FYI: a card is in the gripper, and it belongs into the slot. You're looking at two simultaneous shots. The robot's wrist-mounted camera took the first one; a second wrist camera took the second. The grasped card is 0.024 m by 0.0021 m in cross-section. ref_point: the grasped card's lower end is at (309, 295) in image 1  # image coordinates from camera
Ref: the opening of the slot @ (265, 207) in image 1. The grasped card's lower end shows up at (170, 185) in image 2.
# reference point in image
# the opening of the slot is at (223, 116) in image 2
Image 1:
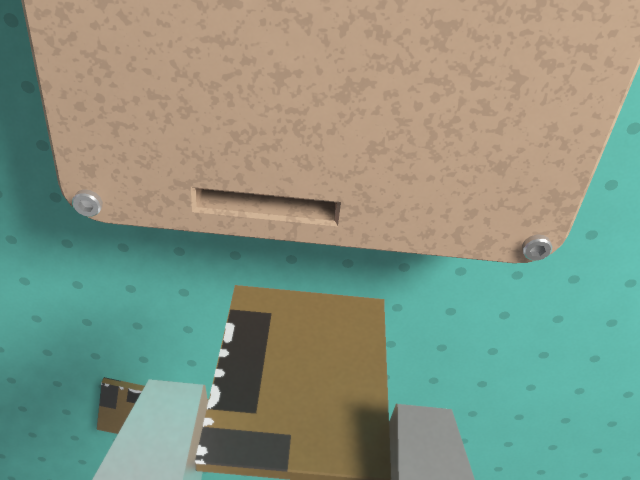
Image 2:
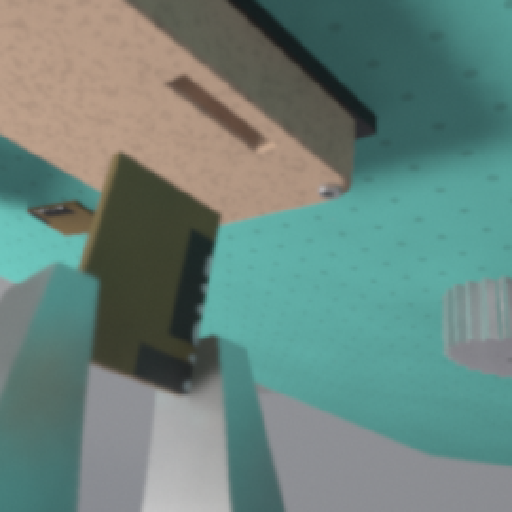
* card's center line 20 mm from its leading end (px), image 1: (300, 396)
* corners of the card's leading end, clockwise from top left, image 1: (235, 284), (384, 298), (382, 307), (235, 293)
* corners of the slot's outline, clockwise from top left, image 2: (169, 84), (184, 76), (272, 145), (256, 150)
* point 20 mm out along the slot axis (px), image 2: (205, 204)
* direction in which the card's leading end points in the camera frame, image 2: [0.23, -0.85, 0.47]
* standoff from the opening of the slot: 21.3 mm
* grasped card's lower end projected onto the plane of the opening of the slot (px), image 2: (194, 88)
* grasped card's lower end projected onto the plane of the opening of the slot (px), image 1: (316, 217)
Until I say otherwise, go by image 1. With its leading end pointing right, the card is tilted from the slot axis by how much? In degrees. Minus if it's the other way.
0
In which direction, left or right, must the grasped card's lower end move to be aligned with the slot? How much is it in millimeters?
9.7 mm left
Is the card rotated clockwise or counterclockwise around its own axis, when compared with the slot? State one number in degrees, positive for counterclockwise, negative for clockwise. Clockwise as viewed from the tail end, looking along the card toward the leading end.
0
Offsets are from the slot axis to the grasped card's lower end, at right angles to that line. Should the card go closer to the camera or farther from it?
Closer
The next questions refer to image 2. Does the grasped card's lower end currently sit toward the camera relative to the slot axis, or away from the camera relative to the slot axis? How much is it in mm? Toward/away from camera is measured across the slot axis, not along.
7.0 mm toward
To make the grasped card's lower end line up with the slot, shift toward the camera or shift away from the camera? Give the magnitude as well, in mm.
7.0 mm away
